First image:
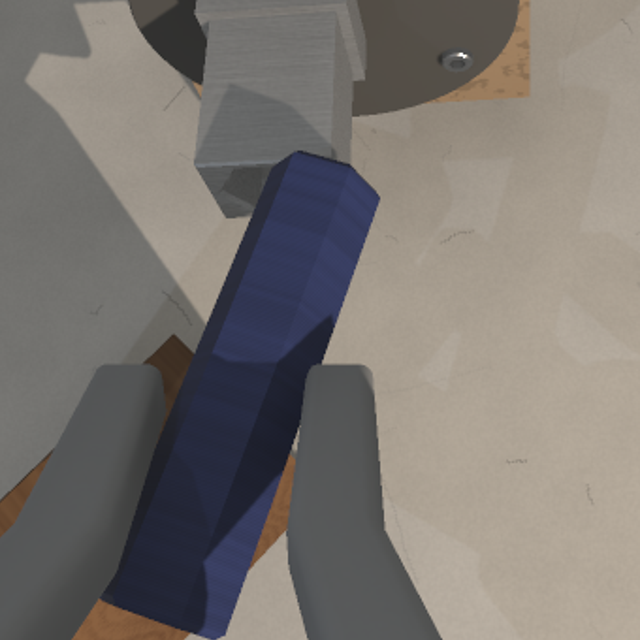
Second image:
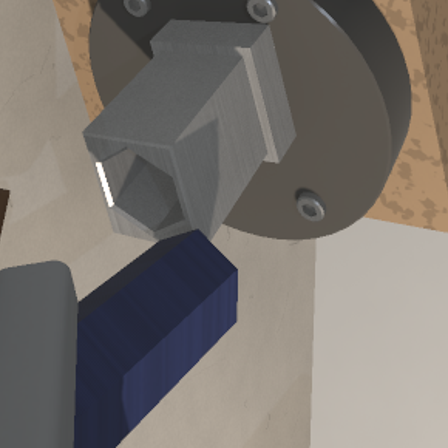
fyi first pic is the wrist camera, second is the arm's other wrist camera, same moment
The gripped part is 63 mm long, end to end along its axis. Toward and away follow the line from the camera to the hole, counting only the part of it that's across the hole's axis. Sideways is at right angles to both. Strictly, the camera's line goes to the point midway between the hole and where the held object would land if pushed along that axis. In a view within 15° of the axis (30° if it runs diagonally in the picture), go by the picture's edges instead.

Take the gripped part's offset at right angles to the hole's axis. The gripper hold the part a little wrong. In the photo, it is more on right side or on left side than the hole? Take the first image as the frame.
Right side

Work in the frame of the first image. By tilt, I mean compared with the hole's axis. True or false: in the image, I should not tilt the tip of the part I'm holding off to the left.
False

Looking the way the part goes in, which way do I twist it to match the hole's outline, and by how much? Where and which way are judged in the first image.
Counterclockwise, 6.3°

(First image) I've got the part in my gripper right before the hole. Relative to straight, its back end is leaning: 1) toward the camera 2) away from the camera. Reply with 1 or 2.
2

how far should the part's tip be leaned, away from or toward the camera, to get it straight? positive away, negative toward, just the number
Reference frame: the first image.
+3.9°

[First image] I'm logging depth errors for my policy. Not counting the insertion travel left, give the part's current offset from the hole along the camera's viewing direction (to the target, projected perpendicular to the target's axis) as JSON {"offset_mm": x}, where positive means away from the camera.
{"offset_mm": -13.7}

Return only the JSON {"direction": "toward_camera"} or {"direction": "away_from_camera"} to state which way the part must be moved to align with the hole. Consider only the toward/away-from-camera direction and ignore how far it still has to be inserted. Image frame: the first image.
{"direction": "away_from_camera"}
